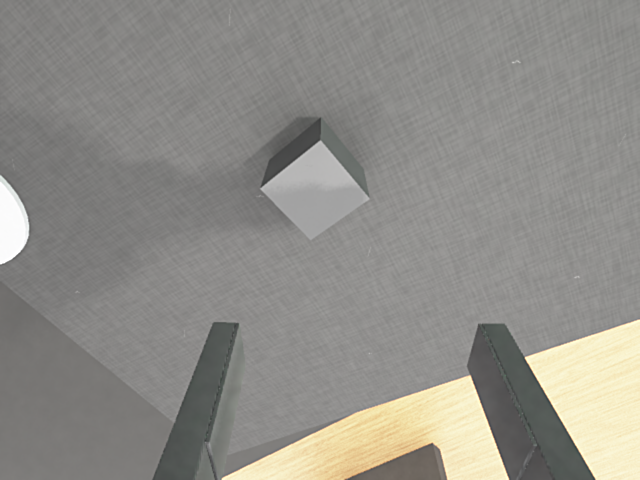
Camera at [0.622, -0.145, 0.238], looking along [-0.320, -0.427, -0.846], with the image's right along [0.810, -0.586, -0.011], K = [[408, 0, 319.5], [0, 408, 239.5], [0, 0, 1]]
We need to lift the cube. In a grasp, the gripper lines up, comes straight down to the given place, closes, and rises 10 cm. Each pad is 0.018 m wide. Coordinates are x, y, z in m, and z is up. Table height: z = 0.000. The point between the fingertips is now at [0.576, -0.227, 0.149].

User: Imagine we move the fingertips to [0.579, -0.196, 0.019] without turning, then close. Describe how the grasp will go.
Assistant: It slips out as the fingers close.

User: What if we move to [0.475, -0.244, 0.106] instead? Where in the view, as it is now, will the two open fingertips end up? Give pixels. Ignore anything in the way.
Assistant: [128, 382] and [270, 383]

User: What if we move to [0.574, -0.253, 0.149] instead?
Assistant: [291, 391] and [500, 392]

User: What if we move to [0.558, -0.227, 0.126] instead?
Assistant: [218, 315] and [407, 316]

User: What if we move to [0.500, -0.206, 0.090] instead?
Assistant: [111, 289] and [261, 290]

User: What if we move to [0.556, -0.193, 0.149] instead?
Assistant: [113, 303] and [357, 304]

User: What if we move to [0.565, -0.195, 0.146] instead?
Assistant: [143, 287] and [384, 288]
